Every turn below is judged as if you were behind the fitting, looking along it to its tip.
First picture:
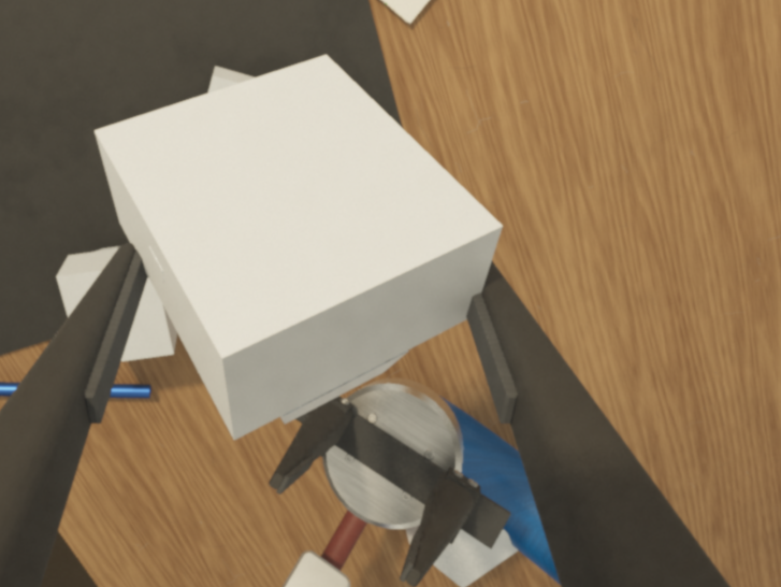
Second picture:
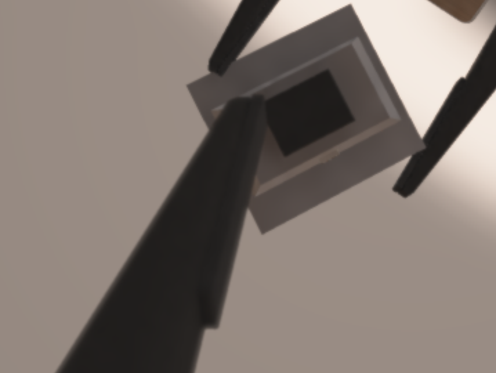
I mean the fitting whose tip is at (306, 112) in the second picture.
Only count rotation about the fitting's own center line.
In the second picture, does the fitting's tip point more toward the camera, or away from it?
Toward

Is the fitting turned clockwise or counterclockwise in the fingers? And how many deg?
30 deg counterclockwise
